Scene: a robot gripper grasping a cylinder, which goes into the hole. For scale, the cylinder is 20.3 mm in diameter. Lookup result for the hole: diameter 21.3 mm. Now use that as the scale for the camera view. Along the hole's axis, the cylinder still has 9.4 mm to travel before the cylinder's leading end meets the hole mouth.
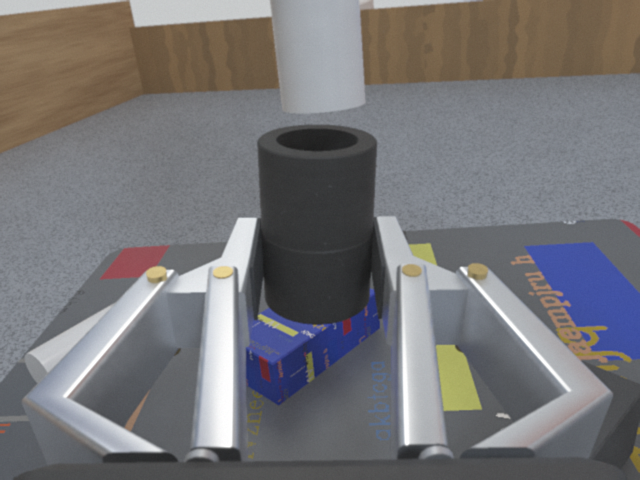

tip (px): (323, 105)
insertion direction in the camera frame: [0.00, 0.90, 0.44]
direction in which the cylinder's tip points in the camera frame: [0.09, 0.92, 0.37]
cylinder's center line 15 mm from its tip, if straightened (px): (324, 40)
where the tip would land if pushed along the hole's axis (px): (323, 143)

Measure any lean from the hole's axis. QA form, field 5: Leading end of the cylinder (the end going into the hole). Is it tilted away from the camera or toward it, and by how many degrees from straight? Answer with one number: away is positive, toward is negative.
-4°

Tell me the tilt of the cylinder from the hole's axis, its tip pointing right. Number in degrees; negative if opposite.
5

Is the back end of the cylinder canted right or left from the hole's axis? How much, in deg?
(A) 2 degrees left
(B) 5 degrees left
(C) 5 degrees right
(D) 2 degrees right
B

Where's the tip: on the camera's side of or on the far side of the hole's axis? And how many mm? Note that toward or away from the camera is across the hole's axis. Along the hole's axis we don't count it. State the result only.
3.6 mm to the camera's side

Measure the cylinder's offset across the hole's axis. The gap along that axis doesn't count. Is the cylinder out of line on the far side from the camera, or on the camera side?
On the camera side, 3.6 mm.
